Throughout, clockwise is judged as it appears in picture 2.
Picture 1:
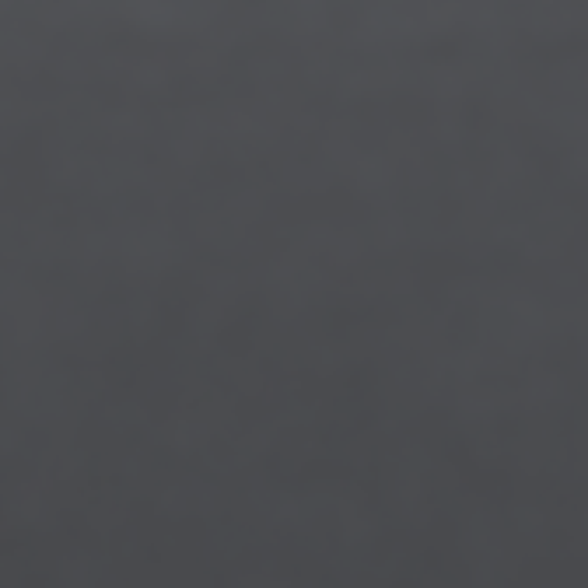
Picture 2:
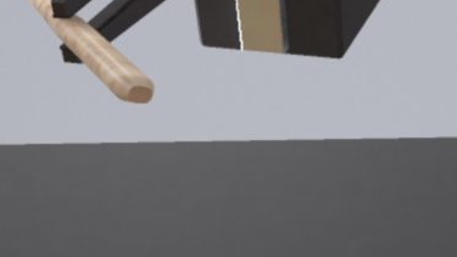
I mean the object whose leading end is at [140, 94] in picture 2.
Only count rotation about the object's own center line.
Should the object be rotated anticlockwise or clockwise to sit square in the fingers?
anticlockwise
